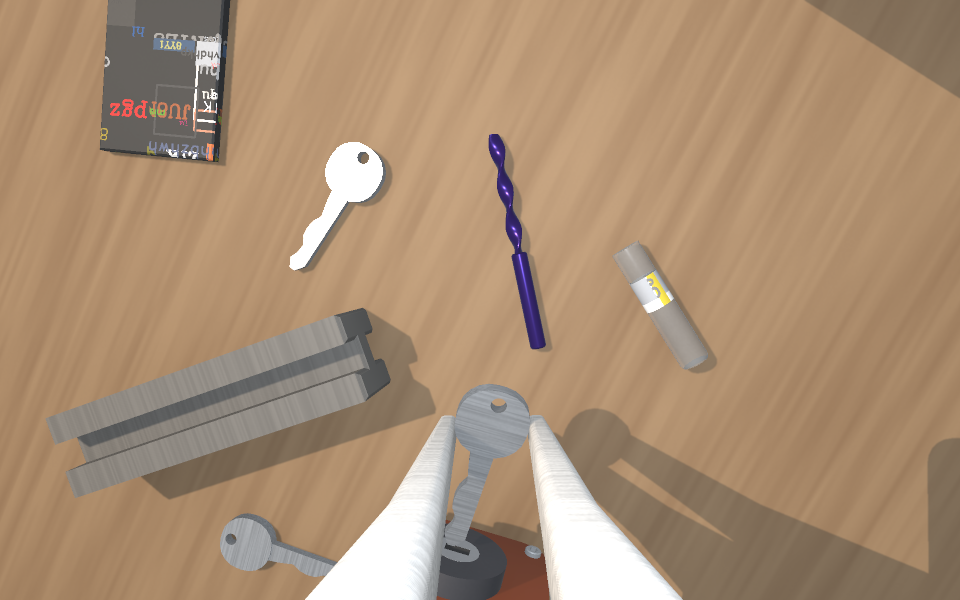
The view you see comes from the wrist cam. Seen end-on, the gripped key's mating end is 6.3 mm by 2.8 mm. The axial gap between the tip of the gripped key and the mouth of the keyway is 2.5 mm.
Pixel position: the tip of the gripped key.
[451, 541]
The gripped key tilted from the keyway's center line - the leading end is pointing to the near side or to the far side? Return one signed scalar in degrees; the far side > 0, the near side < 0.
11
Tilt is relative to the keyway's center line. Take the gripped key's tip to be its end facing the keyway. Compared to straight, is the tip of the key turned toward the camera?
No
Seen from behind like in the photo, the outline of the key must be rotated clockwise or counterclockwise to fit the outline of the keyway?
clockwise
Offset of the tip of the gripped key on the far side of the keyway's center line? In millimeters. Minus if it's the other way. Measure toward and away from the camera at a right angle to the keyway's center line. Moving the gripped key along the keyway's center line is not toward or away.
-1.8
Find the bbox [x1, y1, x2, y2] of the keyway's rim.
[444, 542, 470, 555]
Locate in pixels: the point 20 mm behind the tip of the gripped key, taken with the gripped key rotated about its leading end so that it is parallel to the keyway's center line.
[468, 472]
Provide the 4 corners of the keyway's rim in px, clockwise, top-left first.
[446, 542], [470, 550], [468, 555], [444, 548]
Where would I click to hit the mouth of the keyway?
[457, 549]
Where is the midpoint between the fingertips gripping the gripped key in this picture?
[492, 426]
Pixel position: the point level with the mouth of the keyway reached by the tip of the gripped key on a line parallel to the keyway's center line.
[449, 550]
